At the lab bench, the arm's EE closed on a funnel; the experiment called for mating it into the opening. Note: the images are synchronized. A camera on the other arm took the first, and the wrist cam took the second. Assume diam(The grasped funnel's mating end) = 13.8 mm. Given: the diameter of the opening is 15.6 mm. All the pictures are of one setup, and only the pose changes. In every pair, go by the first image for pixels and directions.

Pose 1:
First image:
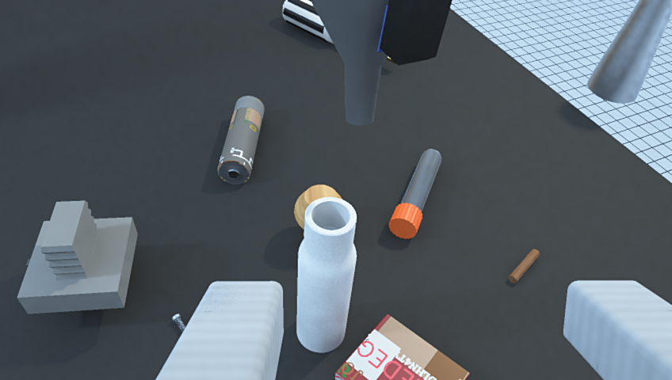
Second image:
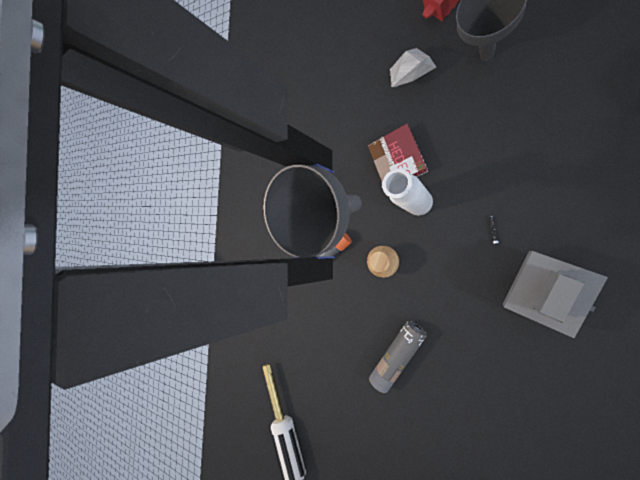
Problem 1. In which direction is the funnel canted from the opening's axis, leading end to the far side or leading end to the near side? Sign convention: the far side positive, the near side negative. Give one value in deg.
-13
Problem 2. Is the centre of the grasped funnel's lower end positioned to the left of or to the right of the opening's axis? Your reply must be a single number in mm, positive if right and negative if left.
7.4
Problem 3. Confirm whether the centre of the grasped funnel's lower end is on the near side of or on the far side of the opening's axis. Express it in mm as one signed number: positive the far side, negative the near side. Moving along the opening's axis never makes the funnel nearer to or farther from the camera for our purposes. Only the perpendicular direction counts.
25.5
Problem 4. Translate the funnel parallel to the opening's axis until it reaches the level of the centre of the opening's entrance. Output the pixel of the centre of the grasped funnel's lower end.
[353, 173]
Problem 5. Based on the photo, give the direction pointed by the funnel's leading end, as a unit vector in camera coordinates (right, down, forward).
[-0.03, 0.84, 0.53]

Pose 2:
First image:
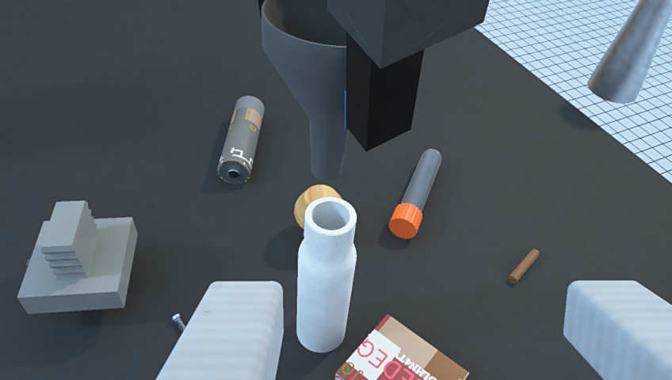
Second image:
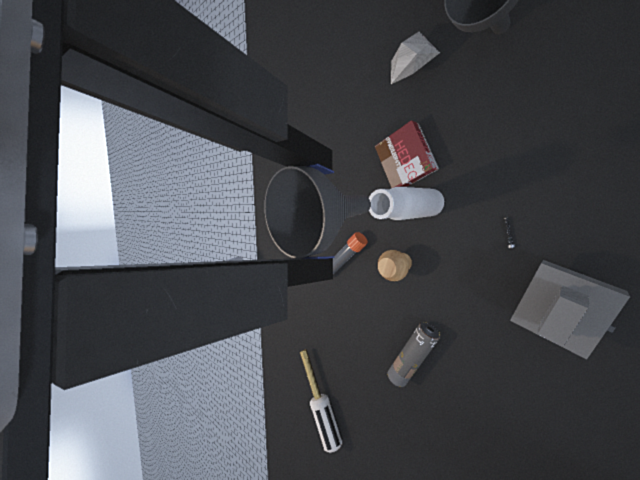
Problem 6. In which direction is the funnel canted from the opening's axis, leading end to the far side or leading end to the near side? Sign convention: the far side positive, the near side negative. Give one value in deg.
-4
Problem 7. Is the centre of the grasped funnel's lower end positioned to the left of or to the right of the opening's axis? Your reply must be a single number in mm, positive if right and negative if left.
-3.1
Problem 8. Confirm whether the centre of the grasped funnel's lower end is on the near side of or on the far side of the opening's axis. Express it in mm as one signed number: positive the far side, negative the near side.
-1.8
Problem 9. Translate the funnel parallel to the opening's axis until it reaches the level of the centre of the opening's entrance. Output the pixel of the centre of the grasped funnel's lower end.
[322, 218]
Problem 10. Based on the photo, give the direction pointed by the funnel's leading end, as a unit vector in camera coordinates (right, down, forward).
[-0.07, 0.75, 0.66]

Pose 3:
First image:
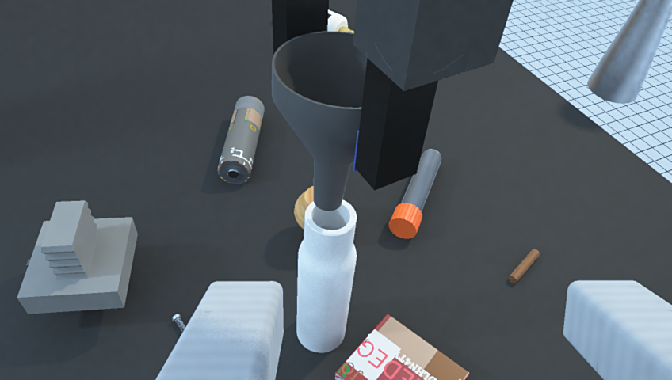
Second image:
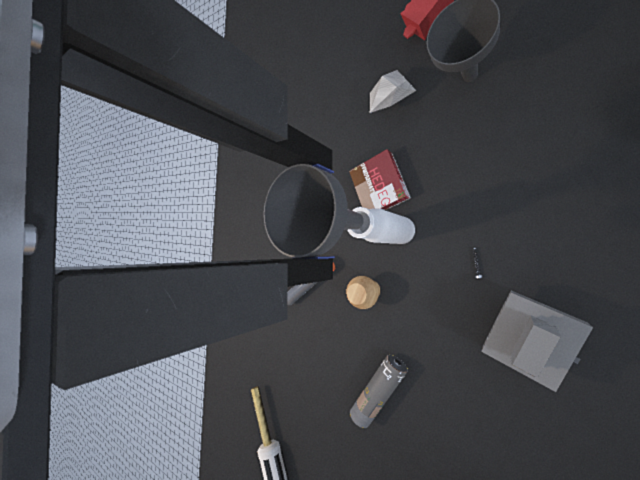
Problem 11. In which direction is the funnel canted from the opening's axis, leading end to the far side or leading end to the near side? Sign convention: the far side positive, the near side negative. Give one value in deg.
-1
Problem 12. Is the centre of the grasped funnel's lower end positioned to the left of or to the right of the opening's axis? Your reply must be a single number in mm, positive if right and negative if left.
-1.7
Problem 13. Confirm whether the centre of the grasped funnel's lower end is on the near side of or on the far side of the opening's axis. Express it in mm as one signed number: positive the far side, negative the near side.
-1.2
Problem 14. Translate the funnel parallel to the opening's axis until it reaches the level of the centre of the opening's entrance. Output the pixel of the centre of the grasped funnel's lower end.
[326, 217]
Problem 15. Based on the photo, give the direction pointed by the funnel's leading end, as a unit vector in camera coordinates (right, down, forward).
[-0.10, 0.71, 0.70]

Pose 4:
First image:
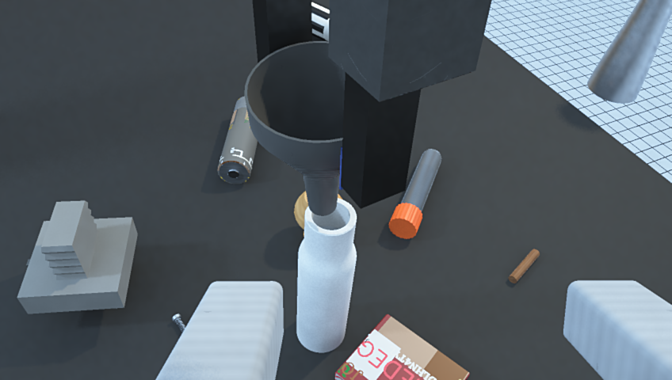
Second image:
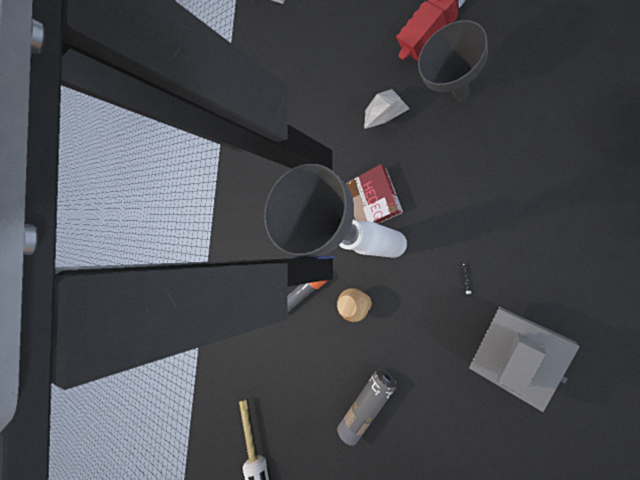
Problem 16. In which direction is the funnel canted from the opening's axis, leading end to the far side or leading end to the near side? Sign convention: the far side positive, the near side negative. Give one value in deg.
7
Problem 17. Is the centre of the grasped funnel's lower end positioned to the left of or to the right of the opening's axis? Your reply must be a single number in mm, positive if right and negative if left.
-3.6
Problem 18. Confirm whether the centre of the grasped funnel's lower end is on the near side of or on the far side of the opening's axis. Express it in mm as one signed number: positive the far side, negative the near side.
-2.2
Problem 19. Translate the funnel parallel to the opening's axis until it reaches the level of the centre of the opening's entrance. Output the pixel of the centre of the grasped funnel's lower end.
[321, 218]
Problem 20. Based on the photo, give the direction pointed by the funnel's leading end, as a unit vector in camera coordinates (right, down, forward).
[0.00, 0.61, 0.80]

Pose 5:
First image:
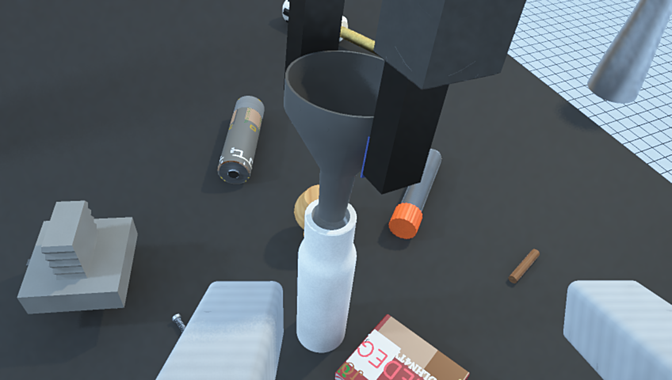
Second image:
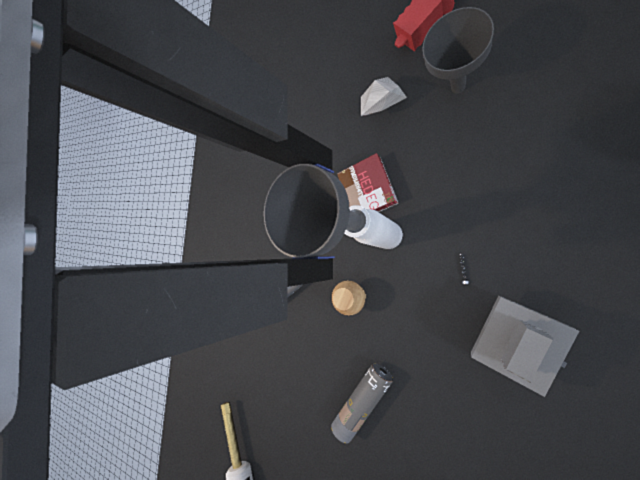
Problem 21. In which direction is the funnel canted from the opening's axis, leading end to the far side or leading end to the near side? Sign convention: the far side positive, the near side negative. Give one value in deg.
-6
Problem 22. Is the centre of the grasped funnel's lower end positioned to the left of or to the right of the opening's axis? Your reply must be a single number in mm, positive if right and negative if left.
0.2
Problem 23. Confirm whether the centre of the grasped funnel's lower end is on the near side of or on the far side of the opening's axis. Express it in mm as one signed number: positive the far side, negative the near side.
0.5
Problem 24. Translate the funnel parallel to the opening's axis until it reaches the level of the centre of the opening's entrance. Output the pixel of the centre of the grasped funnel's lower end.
[331, 214]
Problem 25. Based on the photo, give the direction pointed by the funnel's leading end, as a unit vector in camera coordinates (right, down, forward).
[-0.12, 0.76, 0.64]

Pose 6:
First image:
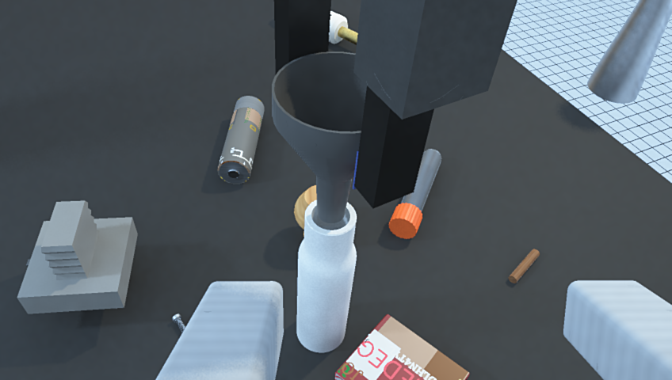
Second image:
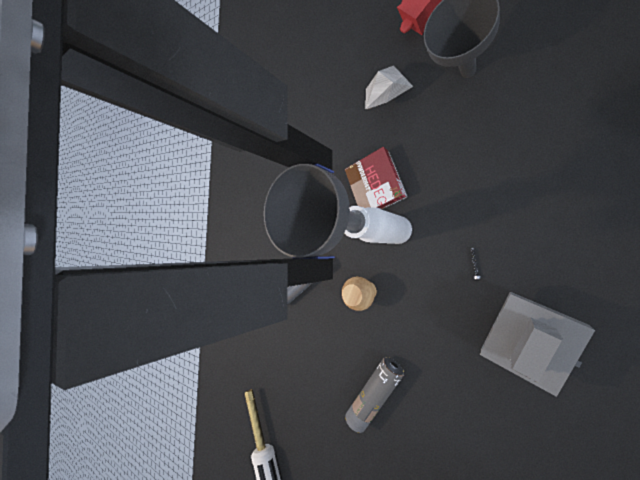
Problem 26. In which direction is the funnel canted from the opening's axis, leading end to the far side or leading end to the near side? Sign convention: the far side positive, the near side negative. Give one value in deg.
0
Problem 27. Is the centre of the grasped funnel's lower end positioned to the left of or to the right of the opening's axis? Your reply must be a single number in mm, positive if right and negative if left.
-0.1
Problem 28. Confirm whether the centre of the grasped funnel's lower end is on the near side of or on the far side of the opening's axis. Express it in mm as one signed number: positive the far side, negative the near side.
-0.1
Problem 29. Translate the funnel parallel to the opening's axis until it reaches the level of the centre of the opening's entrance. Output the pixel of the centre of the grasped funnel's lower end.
[330, 215]
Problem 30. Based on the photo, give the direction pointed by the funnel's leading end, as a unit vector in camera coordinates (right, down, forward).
[-0.06, 0.70, 0.71]
